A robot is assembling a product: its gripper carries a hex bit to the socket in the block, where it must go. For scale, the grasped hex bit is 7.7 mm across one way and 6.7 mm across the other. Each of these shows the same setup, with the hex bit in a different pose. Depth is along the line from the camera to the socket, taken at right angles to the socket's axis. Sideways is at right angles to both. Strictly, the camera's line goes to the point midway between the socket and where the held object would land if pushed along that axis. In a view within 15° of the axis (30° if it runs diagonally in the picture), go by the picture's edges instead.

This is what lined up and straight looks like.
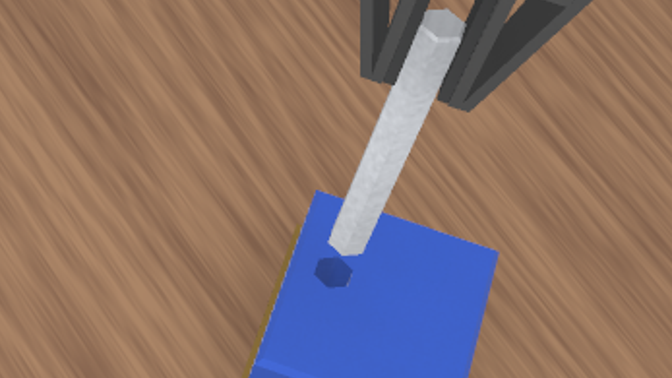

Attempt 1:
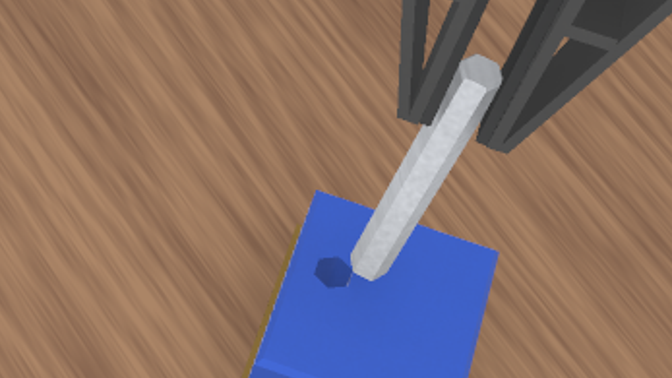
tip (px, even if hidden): [367, 265]
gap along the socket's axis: 4 mm

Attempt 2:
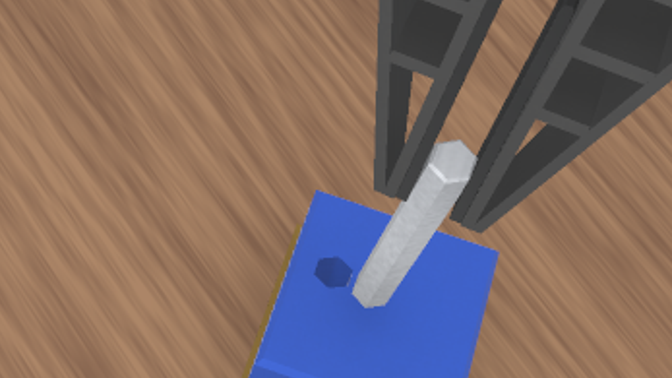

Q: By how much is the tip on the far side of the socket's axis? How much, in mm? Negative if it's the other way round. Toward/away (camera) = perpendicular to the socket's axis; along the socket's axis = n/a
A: -2
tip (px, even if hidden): [370, 291]
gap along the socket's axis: 2 mm

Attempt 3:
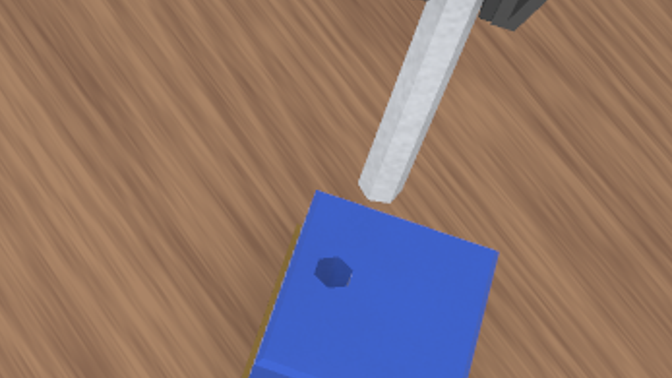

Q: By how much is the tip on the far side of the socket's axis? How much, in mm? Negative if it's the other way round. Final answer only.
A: -2
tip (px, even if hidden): [379, 188]
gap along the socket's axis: 27 mm

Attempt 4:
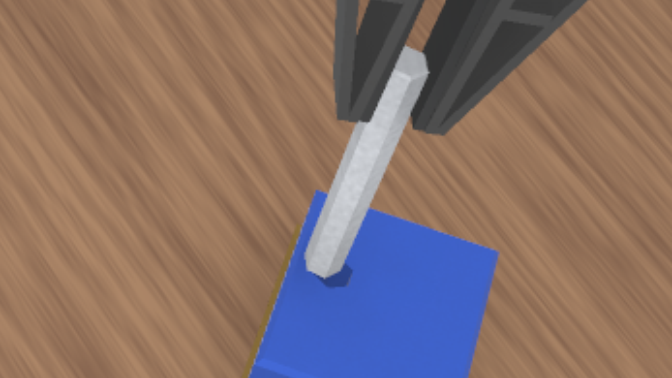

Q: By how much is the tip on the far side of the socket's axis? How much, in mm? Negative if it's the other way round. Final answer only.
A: 1
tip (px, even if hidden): [321, 263]
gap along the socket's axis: 0 mm

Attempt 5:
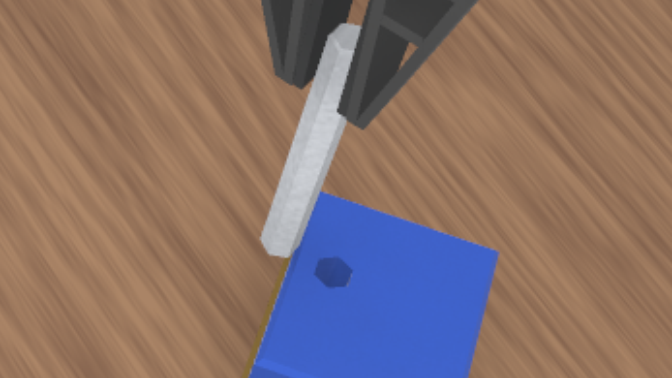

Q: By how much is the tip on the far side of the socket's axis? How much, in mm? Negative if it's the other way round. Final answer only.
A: 2
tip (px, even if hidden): [279, 244]
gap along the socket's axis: 0 mm

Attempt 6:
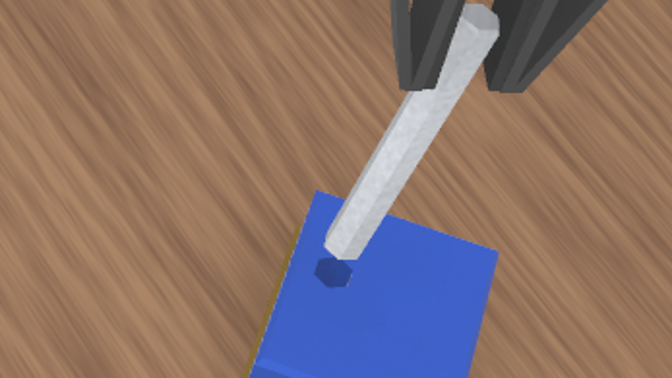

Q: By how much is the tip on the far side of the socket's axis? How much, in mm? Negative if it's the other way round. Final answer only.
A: -3
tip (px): [341, 247]
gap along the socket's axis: 11 mm

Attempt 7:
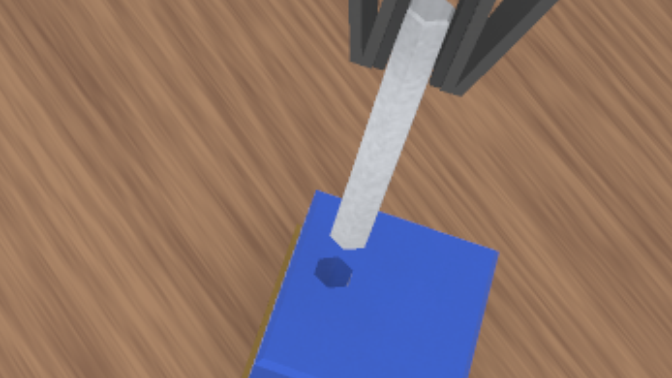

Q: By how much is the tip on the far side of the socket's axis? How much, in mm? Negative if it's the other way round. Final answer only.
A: 0
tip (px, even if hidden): [349, 236]
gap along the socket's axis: 11 mm
